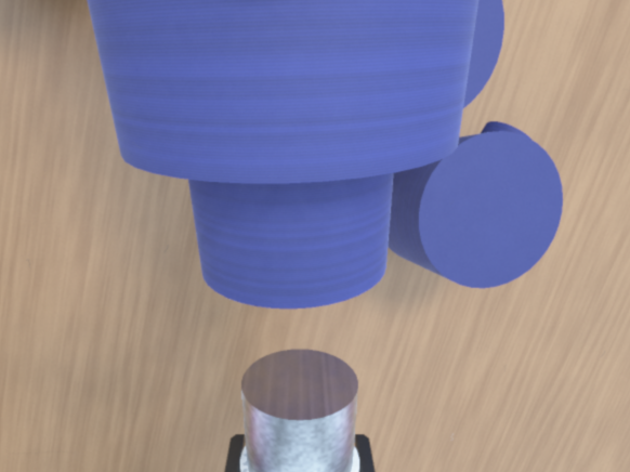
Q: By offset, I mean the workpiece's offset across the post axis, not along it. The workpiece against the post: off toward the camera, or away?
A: toward the camera
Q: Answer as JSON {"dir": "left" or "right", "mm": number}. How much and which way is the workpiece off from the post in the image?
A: {"dir": "left", "mm": 1.1}
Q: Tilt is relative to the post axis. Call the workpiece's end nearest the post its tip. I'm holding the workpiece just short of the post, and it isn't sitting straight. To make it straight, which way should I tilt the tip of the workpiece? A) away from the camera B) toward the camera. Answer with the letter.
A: B
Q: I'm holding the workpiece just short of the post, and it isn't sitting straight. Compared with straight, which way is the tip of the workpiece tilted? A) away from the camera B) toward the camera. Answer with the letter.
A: A
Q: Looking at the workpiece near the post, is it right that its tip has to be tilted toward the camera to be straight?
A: Yes
